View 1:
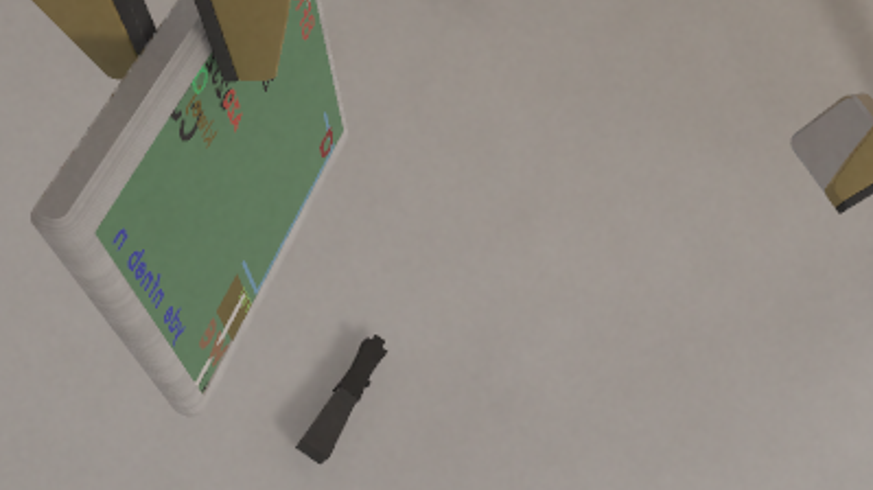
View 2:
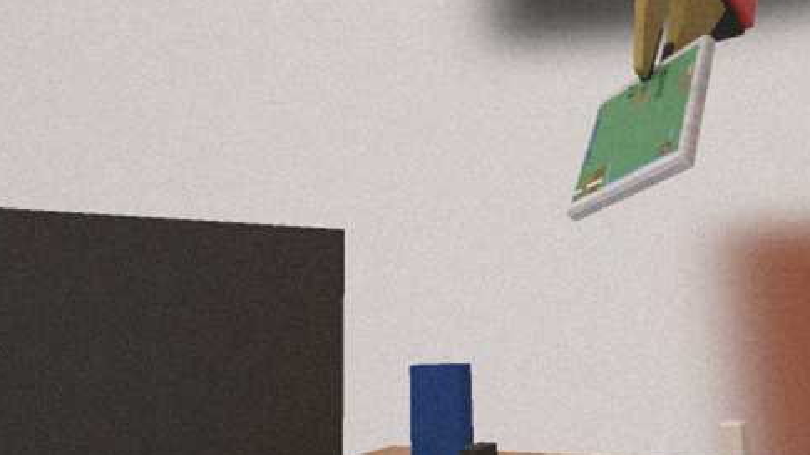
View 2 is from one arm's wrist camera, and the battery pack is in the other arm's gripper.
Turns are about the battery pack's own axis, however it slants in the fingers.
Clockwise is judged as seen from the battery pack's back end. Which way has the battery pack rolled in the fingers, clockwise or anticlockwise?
Clockwise
